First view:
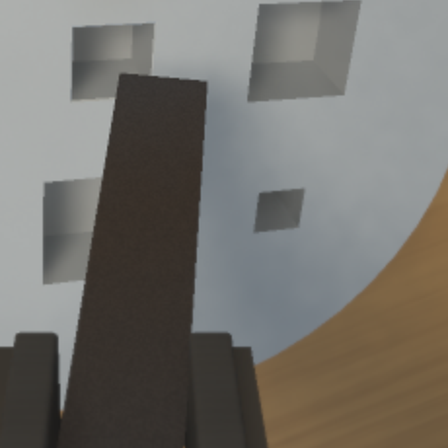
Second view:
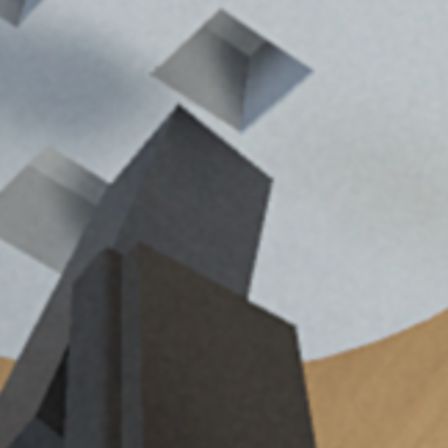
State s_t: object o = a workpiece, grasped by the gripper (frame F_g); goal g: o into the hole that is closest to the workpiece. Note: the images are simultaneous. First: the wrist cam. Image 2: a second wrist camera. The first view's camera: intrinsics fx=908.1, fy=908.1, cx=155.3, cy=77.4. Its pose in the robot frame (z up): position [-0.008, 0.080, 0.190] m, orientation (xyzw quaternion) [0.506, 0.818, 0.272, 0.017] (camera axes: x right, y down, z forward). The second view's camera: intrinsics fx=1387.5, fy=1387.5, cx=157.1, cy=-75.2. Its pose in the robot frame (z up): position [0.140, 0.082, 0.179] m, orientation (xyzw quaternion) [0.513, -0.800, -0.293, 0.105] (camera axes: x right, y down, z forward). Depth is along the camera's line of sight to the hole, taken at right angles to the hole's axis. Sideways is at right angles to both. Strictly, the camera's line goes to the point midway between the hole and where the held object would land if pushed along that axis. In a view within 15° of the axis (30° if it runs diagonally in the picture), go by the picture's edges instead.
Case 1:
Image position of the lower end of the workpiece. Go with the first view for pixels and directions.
(161, 107)
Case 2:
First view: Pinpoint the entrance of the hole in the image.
(113, 62)
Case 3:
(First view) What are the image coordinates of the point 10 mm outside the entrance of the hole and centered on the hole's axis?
(125, 89)
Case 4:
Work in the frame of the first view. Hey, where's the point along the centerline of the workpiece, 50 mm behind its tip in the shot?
(128, 394)
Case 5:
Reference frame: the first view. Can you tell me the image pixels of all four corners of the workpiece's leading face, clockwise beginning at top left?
(119, 72), (207, 81), (200, 141), (117, 133)
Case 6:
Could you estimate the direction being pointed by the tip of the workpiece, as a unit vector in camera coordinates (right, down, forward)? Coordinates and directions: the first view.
[0.09, -0.68, 0.73]
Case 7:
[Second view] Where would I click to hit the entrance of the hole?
(230, 74)
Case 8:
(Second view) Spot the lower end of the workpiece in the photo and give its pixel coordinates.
(188, 184)
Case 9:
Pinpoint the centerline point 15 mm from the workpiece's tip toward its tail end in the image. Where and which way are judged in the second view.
(169, 237)
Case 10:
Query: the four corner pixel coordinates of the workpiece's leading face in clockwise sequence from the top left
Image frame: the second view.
(178, 102), (273, 179), (198, 263), (105, 188)
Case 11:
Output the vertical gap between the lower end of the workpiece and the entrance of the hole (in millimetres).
16 mm
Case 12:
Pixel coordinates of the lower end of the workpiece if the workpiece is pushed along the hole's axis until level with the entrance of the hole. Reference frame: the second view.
(203, 92)
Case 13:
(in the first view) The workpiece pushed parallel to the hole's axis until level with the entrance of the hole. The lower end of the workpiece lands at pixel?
(139, 64)
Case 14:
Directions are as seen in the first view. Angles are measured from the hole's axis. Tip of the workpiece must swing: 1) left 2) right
1
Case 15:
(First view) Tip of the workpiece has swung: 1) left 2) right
2
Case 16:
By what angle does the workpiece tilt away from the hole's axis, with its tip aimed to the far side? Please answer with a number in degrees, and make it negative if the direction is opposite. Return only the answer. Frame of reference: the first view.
-7
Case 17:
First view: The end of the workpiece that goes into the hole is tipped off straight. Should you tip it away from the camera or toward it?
away
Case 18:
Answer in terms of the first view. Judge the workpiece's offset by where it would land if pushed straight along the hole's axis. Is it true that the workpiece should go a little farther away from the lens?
No
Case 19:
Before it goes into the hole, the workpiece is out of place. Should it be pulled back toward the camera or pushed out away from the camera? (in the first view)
Pulled back
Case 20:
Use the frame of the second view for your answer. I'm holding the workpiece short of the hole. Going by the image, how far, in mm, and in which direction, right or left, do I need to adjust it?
3 mm, right
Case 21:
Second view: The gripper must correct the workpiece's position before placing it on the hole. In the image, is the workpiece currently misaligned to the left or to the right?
To the left
